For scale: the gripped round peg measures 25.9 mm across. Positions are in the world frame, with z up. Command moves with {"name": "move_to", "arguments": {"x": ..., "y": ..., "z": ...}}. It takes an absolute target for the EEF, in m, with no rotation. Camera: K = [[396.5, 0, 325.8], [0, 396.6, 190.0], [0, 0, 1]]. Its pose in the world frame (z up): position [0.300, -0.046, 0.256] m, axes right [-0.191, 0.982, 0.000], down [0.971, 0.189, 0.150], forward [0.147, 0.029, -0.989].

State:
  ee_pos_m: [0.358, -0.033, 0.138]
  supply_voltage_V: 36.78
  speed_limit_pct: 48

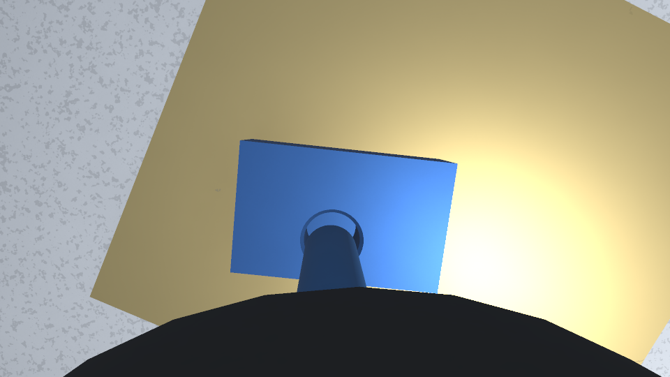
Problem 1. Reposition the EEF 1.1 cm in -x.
{"name": "move_to", "arguments": {"x": 0.347, "y": -0.033, "z": 0.138}}
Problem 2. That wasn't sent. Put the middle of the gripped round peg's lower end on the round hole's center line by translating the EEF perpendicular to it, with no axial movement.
{"name": "move_to", "arguments": {"x": 0.357, "y": -0.032, "z": 0.138}}
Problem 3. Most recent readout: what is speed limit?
48%
